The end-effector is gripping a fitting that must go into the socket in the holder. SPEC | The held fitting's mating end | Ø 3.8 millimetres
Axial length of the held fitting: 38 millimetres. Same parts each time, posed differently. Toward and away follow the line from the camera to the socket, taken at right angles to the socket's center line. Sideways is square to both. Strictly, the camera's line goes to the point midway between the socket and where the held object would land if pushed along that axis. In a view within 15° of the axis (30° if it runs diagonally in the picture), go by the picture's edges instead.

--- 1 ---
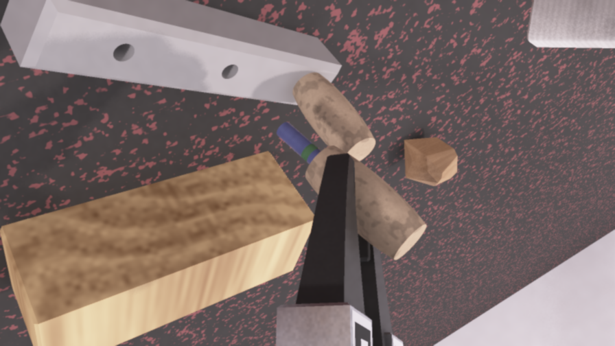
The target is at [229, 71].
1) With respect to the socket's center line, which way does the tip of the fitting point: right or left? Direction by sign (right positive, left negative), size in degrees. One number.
-10
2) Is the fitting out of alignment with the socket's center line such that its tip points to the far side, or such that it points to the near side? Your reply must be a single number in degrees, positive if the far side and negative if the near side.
-4
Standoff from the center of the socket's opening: 2.01 cm

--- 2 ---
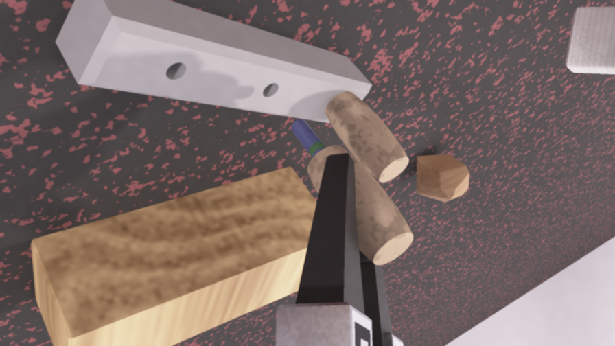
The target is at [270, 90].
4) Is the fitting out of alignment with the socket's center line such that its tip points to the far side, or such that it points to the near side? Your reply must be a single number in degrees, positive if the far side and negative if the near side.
6
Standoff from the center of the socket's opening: 1.25 cm

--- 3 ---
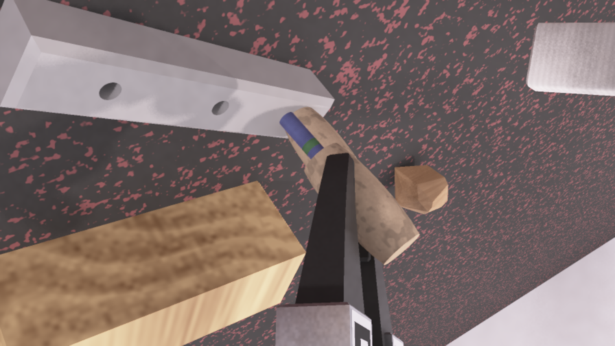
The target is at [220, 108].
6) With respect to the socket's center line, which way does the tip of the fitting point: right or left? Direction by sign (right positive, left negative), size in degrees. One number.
-4
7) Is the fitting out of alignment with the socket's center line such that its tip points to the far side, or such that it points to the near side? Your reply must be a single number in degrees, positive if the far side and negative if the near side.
-9
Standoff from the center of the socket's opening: 1.22 cm

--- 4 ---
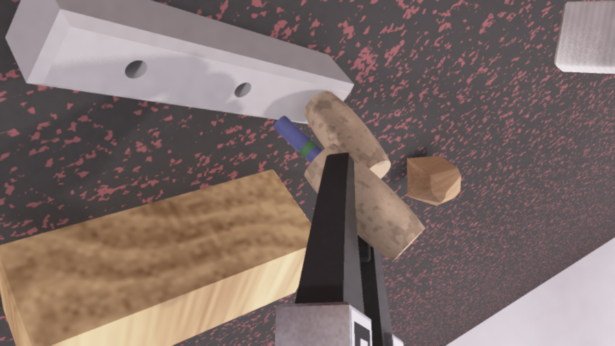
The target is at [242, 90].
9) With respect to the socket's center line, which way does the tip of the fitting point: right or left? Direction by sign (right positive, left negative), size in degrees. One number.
-10
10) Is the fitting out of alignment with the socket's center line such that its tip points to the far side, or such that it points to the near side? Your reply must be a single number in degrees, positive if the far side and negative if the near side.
-13
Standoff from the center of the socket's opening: 1.24 cm

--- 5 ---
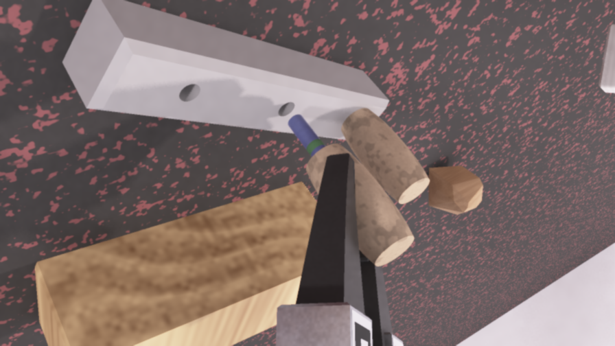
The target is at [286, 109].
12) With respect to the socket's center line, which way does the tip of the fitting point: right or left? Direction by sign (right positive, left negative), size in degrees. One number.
0
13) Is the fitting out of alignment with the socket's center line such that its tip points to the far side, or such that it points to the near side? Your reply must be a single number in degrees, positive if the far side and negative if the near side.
0
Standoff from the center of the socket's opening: 0.37 cm

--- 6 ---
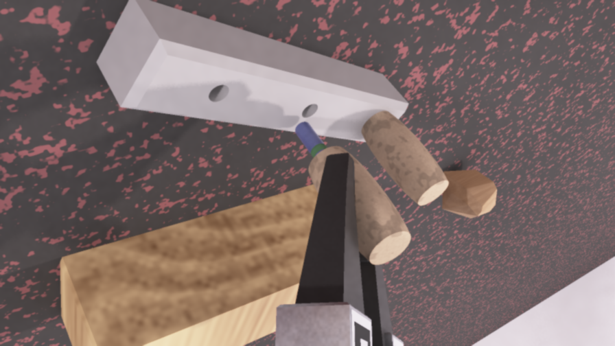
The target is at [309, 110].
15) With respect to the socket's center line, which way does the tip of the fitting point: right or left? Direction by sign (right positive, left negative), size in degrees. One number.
0
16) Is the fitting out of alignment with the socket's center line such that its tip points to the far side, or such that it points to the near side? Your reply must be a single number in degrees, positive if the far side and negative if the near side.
9
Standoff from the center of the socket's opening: 0.23 cm

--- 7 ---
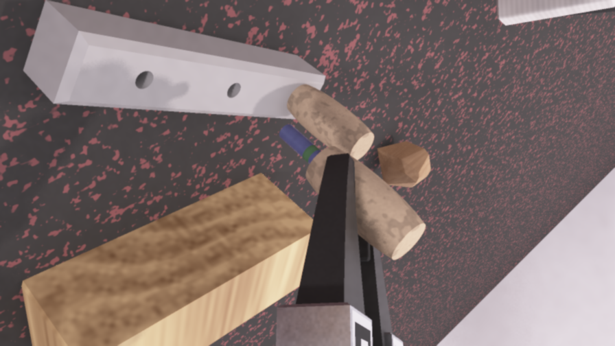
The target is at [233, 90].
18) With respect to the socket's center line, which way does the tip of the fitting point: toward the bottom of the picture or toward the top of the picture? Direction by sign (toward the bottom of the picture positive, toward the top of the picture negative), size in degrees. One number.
-2
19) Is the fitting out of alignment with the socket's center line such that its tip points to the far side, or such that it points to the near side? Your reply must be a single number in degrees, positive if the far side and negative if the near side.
0
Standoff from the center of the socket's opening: 2.23 cm

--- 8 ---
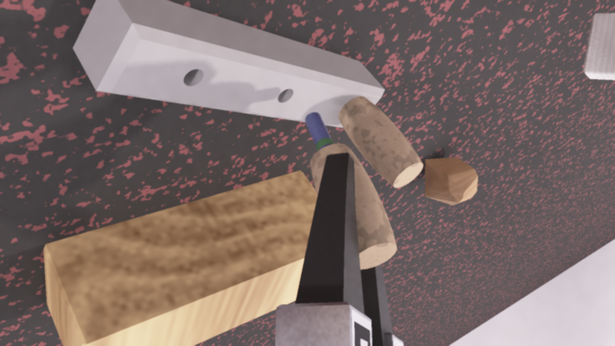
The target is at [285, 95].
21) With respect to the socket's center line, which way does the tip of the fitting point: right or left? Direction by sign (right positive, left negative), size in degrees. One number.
11
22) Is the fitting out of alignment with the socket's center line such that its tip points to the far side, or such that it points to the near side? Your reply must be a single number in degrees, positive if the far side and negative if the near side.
9
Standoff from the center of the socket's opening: 0.93 cm
